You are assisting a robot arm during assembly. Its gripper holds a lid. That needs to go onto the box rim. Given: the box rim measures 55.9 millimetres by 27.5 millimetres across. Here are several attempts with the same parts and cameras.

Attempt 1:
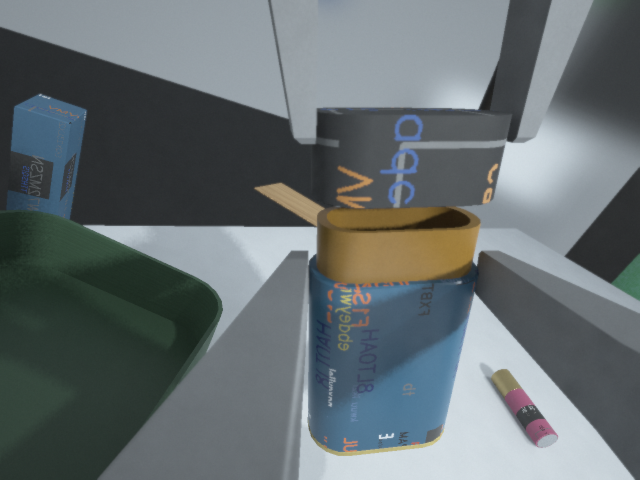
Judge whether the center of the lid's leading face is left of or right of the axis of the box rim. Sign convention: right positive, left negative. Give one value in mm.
0.0
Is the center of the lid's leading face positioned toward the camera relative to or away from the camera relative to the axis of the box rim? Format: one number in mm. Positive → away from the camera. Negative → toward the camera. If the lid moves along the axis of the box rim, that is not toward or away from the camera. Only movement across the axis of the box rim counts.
0.0
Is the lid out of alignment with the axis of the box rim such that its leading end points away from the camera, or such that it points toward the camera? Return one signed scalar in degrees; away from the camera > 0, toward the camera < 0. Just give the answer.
0
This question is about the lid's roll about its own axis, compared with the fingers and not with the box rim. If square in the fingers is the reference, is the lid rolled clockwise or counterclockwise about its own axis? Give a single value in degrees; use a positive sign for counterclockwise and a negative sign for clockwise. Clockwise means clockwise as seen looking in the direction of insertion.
0
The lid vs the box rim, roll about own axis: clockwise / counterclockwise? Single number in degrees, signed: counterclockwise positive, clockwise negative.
0
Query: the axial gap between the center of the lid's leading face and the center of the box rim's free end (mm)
8.4 mm

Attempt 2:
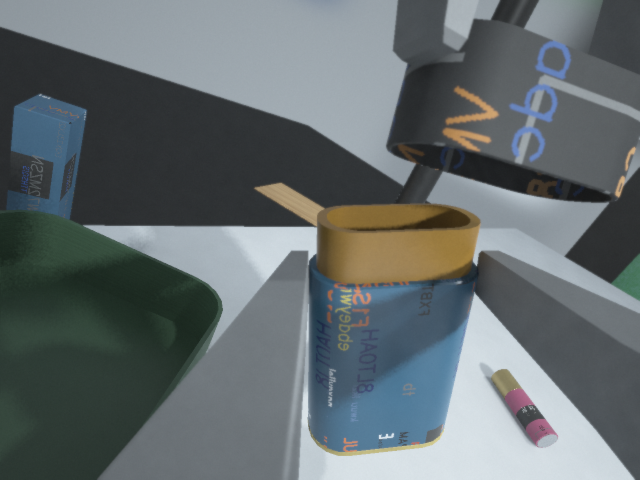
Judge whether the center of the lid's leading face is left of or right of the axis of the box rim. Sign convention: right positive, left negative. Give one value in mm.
25.8
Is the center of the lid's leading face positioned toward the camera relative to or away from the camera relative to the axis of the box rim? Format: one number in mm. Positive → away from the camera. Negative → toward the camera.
-16.5
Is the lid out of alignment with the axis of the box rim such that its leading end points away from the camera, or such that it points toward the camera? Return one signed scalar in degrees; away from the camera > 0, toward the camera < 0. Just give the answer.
-21
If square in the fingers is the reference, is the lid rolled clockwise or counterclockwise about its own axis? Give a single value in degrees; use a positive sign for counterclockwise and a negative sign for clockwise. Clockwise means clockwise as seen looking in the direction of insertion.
-14
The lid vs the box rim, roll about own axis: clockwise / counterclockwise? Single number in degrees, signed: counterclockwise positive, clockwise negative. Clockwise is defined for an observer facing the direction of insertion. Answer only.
1
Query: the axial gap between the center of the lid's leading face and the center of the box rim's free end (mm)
20.3 mm

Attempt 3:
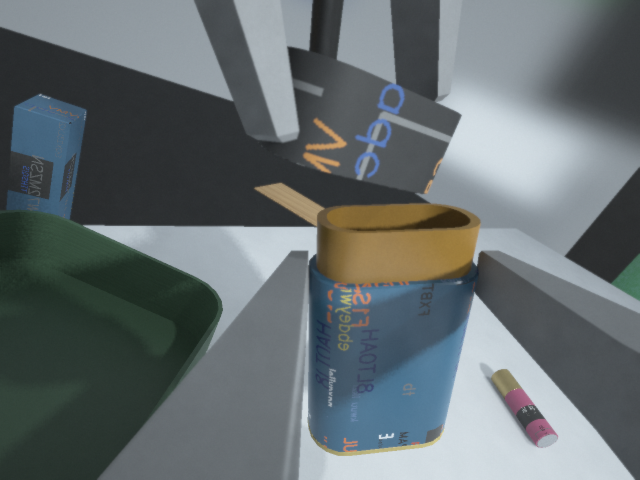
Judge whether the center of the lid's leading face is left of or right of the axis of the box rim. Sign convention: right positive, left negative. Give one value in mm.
-17.5
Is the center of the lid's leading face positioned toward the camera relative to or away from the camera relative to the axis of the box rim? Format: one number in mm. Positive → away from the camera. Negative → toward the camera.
-4.6
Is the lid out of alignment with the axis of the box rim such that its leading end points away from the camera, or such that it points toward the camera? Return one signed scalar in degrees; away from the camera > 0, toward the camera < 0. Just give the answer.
-5
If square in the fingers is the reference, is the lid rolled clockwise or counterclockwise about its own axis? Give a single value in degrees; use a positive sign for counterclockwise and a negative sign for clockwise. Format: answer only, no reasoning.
-11
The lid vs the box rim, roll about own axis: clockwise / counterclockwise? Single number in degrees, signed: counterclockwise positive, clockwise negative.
21
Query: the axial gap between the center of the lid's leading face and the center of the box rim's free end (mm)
16.8 mm
